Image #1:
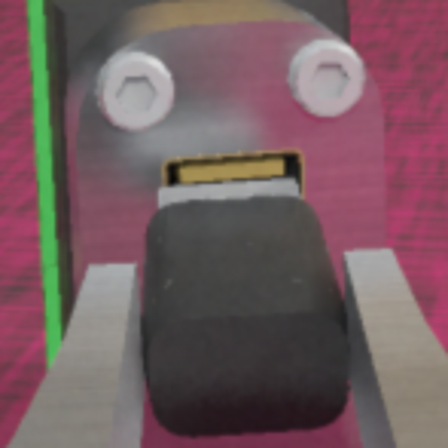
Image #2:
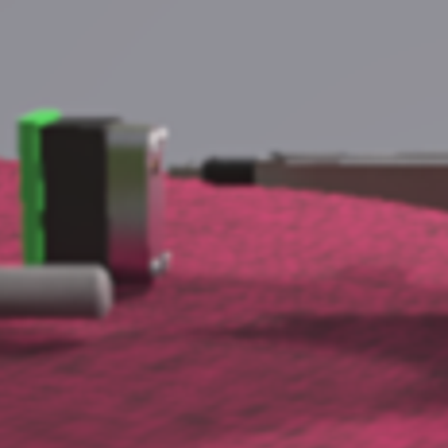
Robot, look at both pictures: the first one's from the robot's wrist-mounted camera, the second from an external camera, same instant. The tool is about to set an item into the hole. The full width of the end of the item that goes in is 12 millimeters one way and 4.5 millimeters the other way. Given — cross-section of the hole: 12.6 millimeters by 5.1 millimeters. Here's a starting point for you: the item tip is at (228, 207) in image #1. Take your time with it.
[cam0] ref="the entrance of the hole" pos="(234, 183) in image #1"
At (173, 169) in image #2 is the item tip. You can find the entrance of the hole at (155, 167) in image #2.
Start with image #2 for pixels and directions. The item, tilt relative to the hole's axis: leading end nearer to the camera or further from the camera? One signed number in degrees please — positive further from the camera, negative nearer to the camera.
8
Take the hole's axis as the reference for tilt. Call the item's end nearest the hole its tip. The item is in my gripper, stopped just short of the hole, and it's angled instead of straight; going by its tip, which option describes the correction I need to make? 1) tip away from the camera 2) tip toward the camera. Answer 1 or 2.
2
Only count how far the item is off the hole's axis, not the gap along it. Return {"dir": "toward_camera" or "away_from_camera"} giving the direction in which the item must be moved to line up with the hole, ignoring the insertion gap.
{"dir": "away_from_camera"}
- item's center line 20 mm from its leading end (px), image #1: (237, 281)
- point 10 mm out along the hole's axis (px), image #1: (254, 214)
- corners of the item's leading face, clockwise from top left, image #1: (158, 186), (295, 177), (298, 227), (162, 236)
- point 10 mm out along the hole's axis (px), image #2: (184, 168)
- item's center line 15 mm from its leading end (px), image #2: (215, 171)
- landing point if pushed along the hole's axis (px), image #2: (154, 169)
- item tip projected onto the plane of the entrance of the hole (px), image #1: (217, 187)
